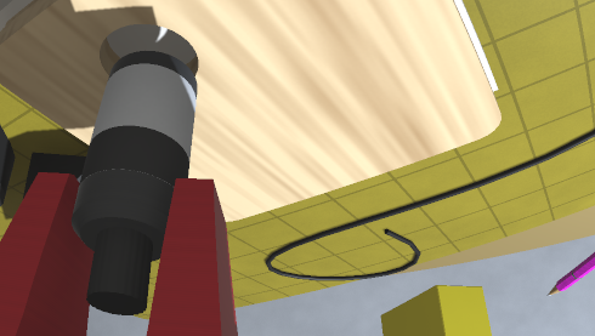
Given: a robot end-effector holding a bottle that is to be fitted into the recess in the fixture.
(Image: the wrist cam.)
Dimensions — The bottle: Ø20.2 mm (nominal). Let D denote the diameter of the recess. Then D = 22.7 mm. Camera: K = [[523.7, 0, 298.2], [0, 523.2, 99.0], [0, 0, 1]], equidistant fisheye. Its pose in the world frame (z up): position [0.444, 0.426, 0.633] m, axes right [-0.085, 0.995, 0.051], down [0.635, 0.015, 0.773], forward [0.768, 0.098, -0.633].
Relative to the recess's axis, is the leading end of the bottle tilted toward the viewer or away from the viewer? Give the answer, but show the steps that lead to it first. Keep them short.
Leading end at (154, 79)
50 mm back along its center line: (118, 284)
If it were straight, that would be at (126, 295)
The difference has a component of 8.2 px toward the viewer
At about 1.73 px/mm, that's 8.2 / 1.73 = 4.7 mm
Its rear end leans asin(4.7 / 50) = 5° that way, so its leading end points away from the viewer
=> Away

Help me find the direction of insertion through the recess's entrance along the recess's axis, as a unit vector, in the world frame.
[0.00, 0.00, -1.00]

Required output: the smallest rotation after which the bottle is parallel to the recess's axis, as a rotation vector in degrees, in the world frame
[0, 6, 0]

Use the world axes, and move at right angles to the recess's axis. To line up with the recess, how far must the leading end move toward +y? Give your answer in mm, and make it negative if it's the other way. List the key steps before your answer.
Move to the right ≈ -2.0 mm, along [0.24, 0.97, 0.00]
Move away from the viewer ≈ -3.4 mm, along [0.97, -0.24, 0.00]
y: -2.0 × 0.97 + -3.4 × -0.24 = -1.1 mm
=> -1.1

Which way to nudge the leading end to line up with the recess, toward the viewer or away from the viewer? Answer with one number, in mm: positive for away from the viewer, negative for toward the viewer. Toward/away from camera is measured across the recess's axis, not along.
-3.4

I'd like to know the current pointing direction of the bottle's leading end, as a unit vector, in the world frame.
[0.10, 0.00, -1.00]

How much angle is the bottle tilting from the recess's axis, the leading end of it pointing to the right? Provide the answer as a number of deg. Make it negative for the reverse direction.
+2

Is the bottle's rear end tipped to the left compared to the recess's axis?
Yes
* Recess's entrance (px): (148, 61)
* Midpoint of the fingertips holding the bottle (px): (135, 196)
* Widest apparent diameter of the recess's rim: 100 px
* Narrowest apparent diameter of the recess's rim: 68 px
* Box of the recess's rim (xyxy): [99, 24, 198, 93]
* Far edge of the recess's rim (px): (143, 92)
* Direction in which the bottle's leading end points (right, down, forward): [-0.05, -0.71, 0.71]
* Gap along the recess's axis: 2.0 mm
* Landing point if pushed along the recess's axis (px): (155, 72)
